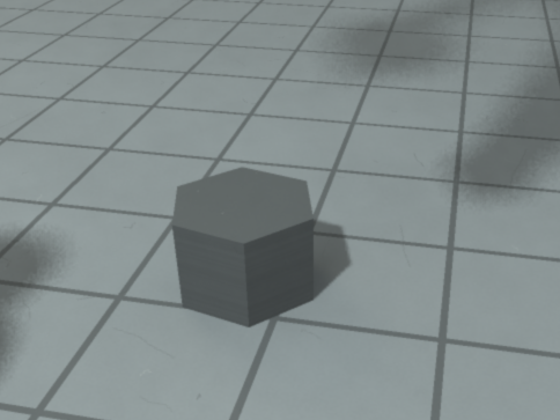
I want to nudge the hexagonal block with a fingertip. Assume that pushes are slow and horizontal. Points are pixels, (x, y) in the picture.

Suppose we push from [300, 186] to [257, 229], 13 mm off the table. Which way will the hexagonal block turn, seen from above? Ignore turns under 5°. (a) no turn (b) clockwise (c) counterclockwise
a
